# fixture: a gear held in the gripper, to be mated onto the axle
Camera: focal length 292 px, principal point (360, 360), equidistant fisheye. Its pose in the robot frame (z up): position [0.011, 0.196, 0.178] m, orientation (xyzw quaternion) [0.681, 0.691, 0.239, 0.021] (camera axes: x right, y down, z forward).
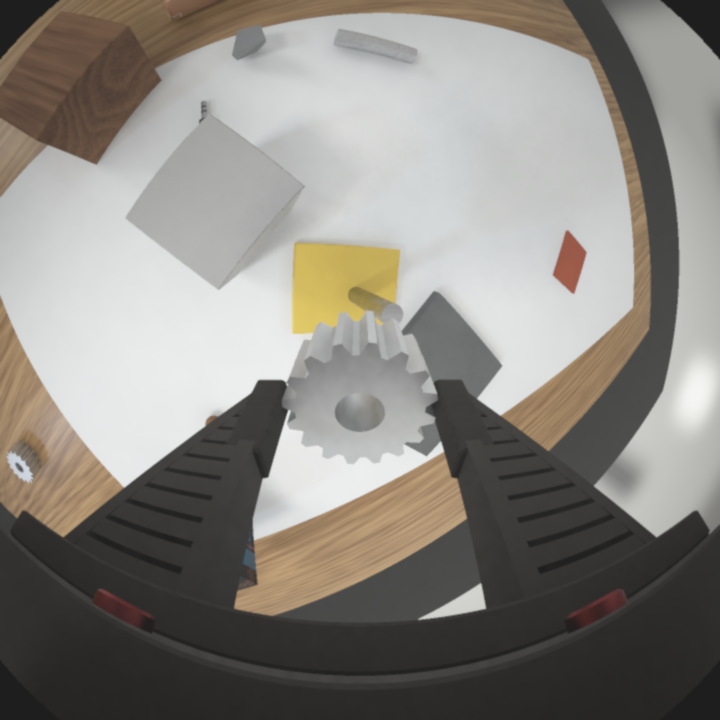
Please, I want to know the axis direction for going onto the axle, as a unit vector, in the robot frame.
[0.00, 0.00, -1.00]
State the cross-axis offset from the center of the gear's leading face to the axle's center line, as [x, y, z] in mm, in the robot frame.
[-6.9, 27.8, 0.0]
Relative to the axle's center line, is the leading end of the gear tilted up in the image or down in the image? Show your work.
Leading end at (359, 371)
10 mm back along its center line: (359, 391)
If it were straight, that would be at (371, 386)
The difference has a component of 4.1 px down in the image
At about 3.43 px/mm, that's 4.1 / 3.43 = 1.2 mm
Its back end leans asin(1.2 / 10) = 7° that way, so its leading end points up in the image
Final answer: up
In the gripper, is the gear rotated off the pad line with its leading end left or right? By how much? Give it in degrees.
0°
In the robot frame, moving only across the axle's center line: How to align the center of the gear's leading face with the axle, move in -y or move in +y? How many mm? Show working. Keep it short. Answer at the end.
Move right ≈ 28.2 mm, along [-0.07, 1.00, 0.00]
Move down in the image ≈ -4.8 mm, along [1.00, 0.07, 0.00]
y: 28.2 × 1.0 + -4.8 × 0.07 = 27.9 mm
Final answer: +y, 27.9 mm
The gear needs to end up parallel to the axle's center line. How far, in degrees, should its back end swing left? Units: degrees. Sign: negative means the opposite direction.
-17
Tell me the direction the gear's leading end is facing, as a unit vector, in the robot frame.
[-0.14, 0.28, -0.95]
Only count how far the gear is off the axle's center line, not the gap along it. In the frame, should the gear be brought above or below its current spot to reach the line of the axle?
Above
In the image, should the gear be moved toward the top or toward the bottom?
Top
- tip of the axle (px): (392, 315)
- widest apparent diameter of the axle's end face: 23 px
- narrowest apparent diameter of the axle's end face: 21 px
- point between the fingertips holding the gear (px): (360, 394)
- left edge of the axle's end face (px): (381, 315)
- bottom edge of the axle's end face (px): (392, 326)
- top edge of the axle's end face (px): (393, 303)
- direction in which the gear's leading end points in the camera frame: [0.00, -0.49, 0.87]
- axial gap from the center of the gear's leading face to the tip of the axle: 42.3 mm
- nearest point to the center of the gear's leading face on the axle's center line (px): (445, 345)
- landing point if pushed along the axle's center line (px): (329, 331)
